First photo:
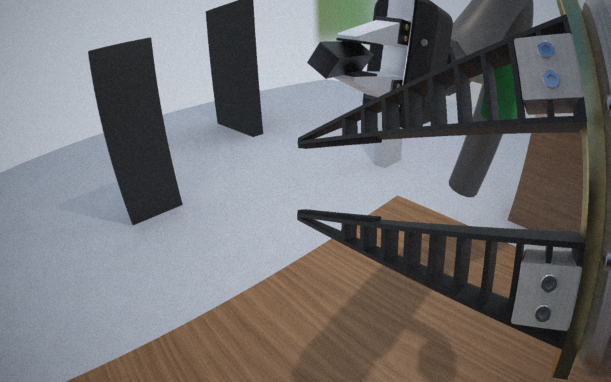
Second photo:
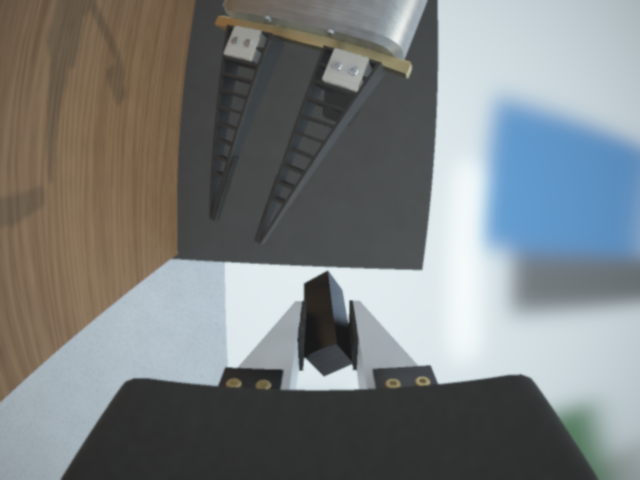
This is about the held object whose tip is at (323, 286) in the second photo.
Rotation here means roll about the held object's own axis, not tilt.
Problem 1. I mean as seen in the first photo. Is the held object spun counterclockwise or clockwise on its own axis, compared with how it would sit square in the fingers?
clockwise
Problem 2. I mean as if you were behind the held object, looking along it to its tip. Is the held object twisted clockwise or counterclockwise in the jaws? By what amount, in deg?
counterclockwise, 31 degrees
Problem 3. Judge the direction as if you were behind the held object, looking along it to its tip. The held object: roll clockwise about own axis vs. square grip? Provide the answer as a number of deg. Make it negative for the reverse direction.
-31
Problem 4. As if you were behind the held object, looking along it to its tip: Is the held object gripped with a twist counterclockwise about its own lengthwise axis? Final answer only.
yes
